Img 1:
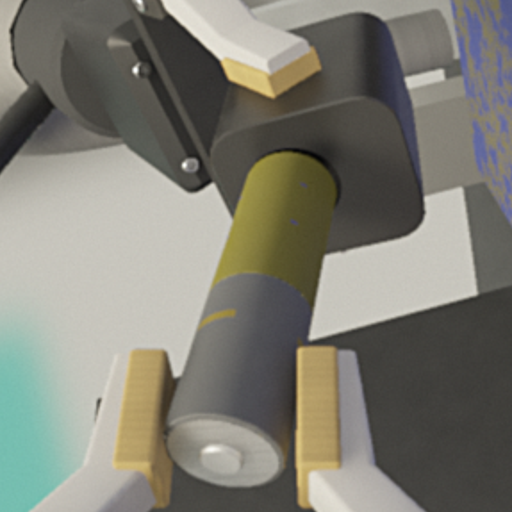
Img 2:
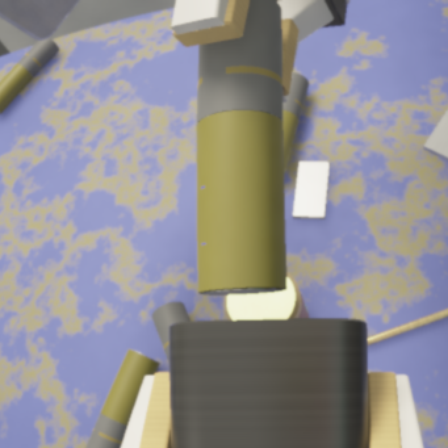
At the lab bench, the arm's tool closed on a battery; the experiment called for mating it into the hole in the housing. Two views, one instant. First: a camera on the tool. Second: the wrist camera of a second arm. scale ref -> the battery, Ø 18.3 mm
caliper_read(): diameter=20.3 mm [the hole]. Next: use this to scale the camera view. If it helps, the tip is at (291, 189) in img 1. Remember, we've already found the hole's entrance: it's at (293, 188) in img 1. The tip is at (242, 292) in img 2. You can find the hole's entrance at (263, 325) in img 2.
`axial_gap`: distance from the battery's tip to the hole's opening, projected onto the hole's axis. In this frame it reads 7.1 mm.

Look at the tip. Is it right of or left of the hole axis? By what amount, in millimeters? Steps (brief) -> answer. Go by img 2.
Tip at (242, 292), hole at (263, 325)
Gap along the axis ≈ 7.1 mm
Pushed straight in, it lands at (242, 327)
Its miss has a component of 20.6 px left
Scale that way ≈ 4.96 px/mm
Offset = 20.6 / 4.96 = 4.2 mm
So: left, 4.2 mm
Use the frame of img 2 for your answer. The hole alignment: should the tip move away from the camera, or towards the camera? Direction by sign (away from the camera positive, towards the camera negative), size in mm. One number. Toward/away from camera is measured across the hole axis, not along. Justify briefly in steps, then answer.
Img 2: tip at (242, 292), hole at (263, 325)
Img 1: tip at (291, 189), hole at (293, 188)
Let g be the gap along the axis, d the offset away from img 2's camera, and s the offset to the right in img 2
s ≈ -4.2 mm
In img 2 it looks 6.9 mm out along the axis: 1.0 g - 0.08 d = 6.9
In img 1 it looks -0.5 mm across the axis (right is positive): 0.85 d + 0.53 s = -0.5
Solving: g = 7.1 mm, d = 2.0 mm
So: -2.0
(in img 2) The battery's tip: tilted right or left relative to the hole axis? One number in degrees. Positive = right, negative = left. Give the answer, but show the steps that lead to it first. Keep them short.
Tip at (242, 292)
50 mm back along its center line: (240, 67)
If it were straight, that would be at (247, 76)
The difference has a component of 7.1 px left
At about 4.55 px/mm, that's 7.1 / 4.55 = 1.6 mm
Its tail end leans asin(1.6 / 50) = 2° that way, so its tip points right
So: +2
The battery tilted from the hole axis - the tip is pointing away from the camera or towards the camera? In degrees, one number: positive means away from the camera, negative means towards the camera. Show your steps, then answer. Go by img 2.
Tip at (242, 292)
50 mm back along its center line: (240, 67)
If it were straight, that would be at (247, 76)
The difference has a component of 9.2 px towards the camera
At about 2.2 px/mm, that's 9.2 / 2.2 = 4.2 mm
Its tail end leans asin(4.2 / 50) = 5° that way, so its tip points away from the camera
So: +5
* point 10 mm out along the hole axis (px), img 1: (290, 216)
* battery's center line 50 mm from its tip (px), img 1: (242, 376)
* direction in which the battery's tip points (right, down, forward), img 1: [0.15, -0.74, 0.66]
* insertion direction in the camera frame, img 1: [0.06, -0.74, 0.67]
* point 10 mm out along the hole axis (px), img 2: (263, 276)
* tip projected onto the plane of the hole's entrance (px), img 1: (293, 170)
